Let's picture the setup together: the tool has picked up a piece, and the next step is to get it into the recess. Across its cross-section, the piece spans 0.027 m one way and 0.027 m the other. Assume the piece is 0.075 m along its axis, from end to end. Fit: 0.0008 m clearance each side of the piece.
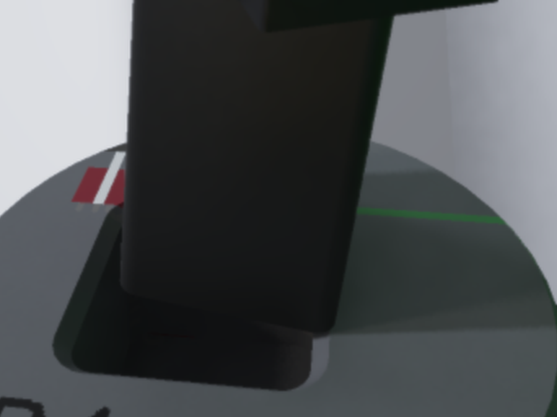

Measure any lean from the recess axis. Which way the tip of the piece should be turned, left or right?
It should be turned to the right.

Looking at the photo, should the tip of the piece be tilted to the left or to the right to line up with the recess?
To the right.

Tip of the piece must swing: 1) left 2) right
2

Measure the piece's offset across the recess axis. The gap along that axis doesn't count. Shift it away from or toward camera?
Toward

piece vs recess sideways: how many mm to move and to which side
5.1 mm, left

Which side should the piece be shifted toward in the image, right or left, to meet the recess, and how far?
Left, 5.1 mm

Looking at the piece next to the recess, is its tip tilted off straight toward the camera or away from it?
Its tip is tilted off away from the camera.

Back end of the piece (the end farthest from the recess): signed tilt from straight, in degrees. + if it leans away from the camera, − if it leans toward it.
-4°

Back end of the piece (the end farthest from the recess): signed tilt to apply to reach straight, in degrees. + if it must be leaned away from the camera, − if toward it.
4°

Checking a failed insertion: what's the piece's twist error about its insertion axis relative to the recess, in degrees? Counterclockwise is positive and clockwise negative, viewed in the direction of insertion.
-3°

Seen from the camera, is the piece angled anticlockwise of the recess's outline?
No
